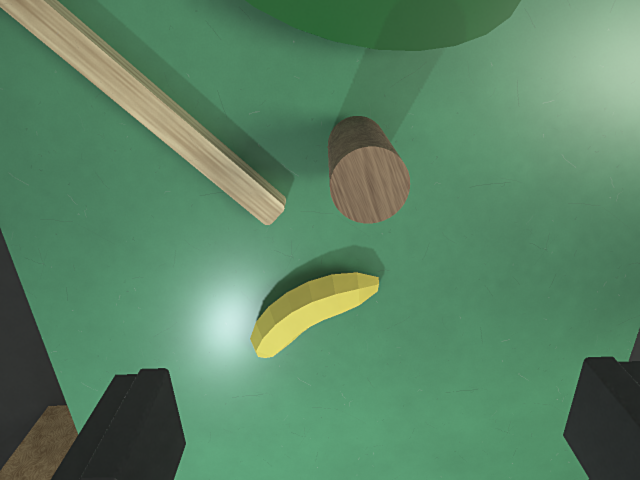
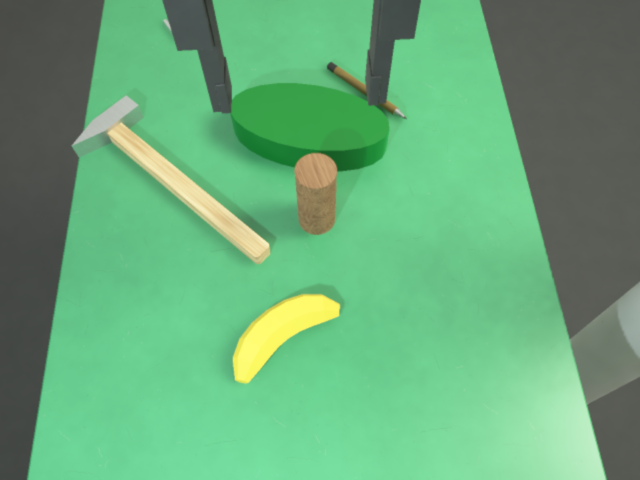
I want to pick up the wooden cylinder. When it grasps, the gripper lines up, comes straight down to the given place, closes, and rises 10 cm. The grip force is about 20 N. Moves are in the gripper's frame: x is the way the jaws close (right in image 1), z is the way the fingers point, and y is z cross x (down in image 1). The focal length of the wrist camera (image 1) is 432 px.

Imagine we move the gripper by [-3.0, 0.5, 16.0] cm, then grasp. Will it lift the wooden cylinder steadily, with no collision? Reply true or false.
false

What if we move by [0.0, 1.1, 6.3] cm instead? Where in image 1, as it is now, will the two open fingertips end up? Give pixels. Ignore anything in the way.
[231, 306] and [482, 299]

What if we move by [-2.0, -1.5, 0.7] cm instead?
[99, 346] and [490, 335]

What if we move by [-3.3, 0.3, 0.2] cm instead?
[58, 415] and [436, 406]

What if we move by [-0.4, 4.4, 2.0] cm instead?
[207, 458] and [500, 451]

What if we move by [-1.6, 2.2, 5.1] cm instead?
[187, 348] and [447, 341]

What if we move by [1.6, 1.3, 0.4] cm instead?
[247, 430] and [613, 422]

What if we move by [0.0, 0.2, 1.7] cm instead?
[196, 367] and [540, 358]

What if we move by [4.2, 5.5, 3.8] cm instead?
[341, 434] and [600, 428]
